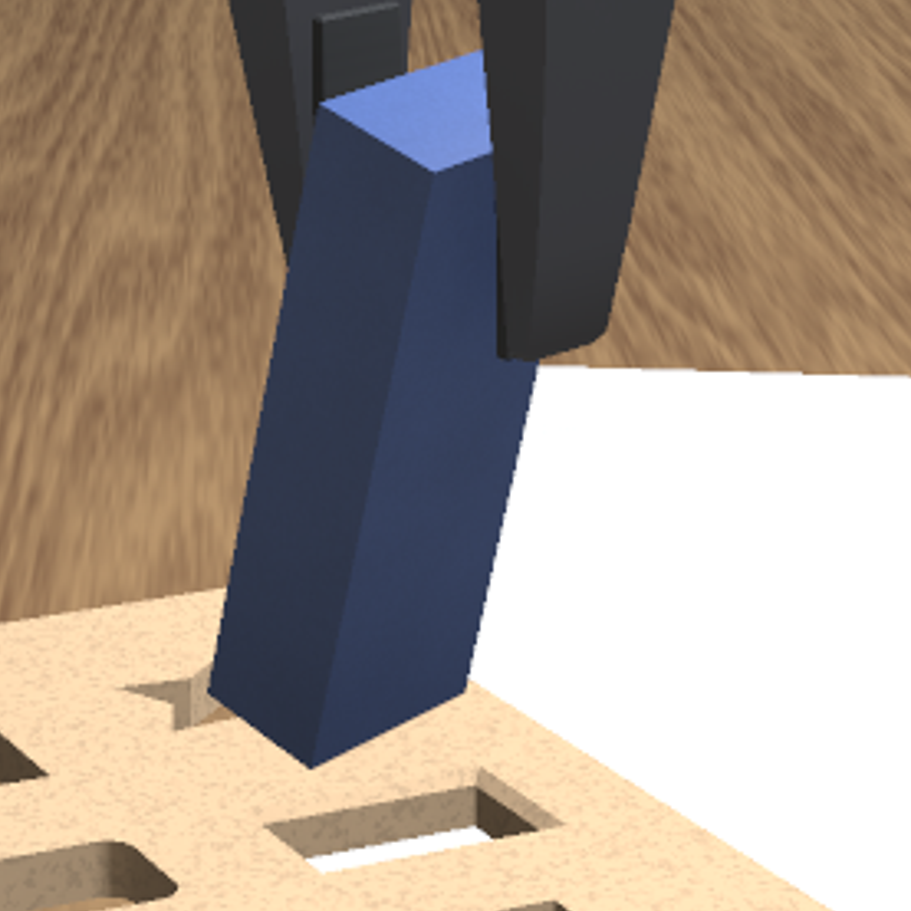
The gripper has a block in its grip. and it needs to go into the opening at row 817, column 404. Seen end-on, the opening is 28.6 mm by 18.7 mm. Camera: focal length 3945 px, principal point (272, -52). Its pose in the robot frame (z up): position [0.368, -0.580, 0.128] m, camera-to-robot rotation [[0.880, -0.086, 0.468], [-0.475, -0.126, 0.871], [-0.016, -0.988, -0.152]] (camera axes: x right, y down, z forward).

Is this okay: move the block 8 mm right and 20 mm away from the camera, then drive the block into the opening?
Not yet. That move goes the wrong way. Swing the block's top 10.5° left and 16.4° away from the camera, pivoting on its tip. Roll it 21.6° clockwise, as seen from its top. Move the block 8 mm right and 20 mm towards the camera. Then guide it straight in.
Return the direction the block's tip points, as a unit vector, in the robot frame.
[-0.02, 0.33, -0.94]
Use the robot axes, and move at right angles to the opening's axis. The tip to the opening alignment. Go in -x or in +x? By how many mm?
3 mm -x
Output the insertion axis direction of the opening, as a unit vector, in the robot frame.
[0.00, 0.00, -1.00]
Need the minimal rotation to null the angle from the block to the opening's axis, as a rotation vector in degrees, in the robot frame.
[-19, -1, 0]
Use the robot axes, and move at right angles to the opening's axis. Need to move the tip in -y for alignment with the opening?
yes
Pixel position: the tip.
(337, 693)
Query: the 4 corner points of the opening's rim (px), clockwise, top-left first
(260, 812), (474, 772), (549, 823), (328, 865)
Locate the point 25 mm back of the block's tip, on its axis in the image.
(372, 524)
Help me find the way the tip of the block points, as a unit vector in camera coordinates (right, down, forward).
[-0.16, 0.89, 0.42]
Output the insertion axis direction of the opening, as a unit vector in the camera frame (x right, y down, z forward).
[0.02, 0.99, 0.15]
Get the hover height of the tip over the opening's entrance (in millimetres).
8
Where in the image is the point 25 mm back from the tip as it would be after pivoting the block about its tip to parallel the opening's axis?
(334, 496)
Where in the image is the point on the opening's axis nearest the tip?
(403, 751)
